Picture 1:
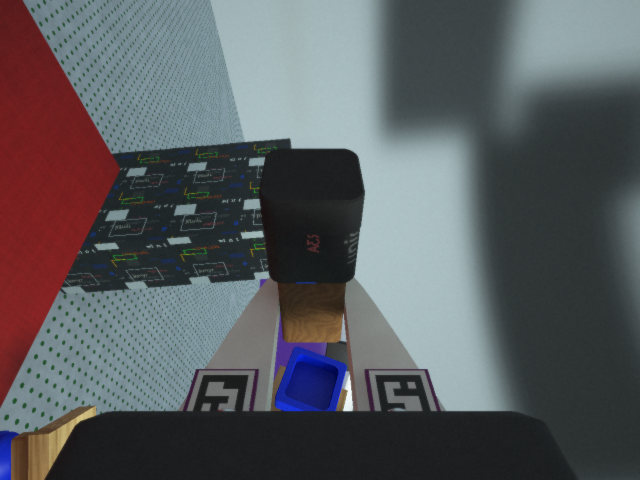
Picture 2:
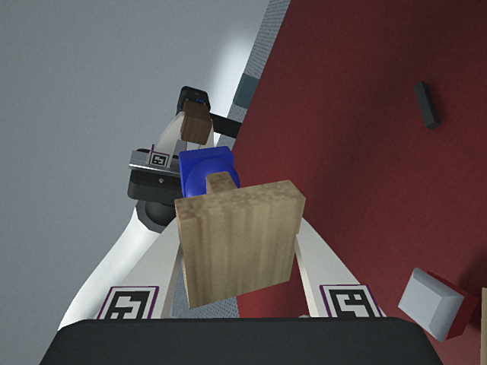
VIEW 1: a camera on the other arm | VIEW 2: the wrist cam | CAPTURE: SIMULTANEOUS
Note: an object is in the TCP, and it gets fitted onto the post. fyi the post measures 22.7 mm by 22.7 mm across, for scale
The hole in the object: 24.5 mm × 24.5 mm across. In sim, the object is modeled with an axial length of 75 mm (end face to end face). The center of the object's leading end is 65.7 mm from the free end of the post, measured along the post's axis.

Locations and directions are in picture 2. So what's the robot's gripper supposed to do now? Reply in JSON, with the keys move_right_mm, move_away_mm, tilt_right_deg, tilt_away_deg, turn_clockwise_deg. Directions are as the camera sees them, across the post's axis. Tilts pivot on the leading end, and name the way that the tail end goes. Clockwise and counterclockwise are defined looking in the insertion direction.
{"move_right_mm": -2.0, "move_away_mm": 5.6, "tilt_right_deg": -8, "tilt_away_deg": 3, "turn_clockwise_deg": 18}

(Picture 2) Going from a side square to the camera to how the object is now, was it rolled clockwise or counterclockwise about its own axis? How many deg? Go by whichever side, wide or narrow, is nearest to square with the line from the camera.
19° clockwise

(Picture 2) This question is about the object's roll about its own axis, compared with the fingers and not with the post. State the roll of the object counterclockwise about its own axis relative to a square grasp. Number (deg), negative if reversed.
-2
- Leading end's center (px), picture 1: (312, 381)
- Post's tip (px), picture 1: (311, 317)
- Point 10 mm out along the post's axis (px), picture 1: (311, 331)
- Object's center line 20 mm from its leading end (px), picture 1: (308, 394)
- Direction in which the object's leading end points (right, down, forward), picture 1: [0.12, -0.68, -0.73]
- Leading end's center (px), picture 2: (204, 170)
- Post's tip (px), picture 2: (196, 131)
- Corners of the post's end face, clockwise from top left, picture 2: (186, 116), (213, 122), (205, 145), (180, 140)
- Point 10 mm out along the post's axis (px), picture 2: (197, 137)
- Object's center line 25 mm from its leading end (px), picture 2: (214, 192)
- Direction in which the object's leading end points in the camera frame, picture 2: [-0.32, -0.52, 0.79]
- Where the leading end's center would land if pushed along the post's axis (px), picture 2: (198, 125)
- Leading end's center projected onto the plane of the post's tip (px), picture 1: (312, 305)

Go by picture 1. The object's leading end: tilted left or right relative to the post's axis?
Right

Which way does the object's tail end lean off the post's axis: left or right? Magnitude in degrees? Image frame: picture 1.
7° left
